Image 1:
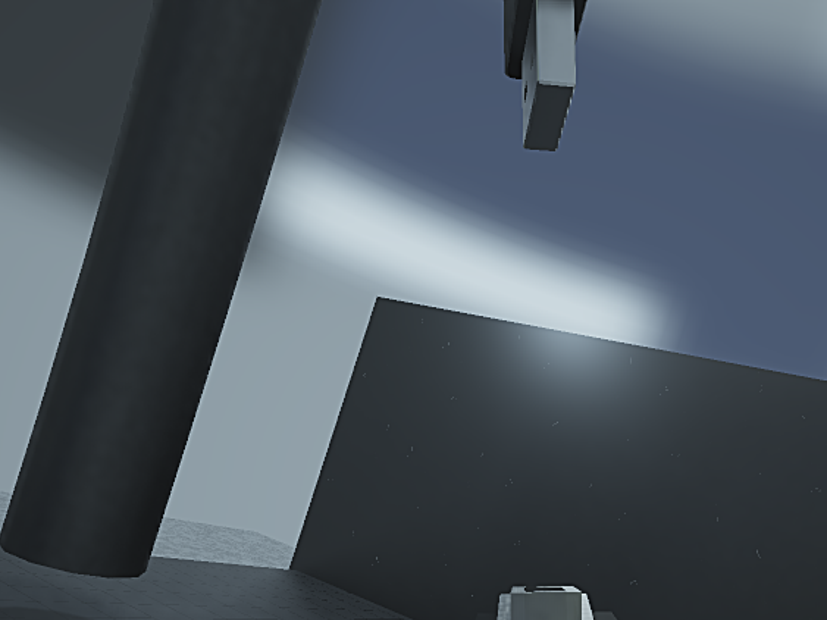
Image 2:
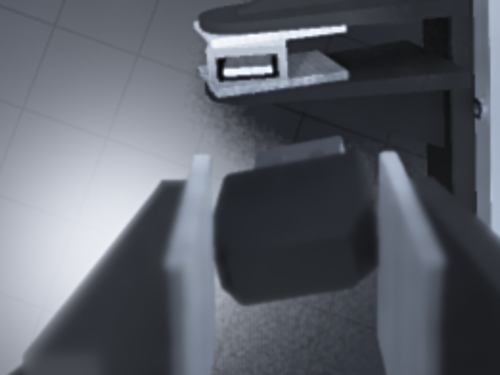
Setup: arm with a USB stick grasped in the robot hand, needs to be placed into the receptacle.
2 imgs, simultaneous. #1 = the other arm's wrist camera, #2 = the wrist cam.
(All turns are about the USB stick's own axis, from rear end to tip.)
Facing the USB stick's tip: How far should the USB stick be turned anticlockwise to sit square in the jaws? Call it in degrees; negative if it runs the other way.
12

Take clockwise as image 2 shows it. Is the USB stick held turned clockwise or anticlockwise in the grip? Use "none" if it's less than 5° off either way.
anticlockwise

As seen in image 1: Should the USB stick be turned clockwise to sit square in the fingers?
no

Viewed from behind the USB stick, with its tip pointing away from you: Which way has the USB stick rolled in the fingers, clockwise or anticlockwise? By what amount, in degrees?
anticlockwise, 12°

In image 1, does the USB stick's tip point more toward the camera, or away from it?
toward
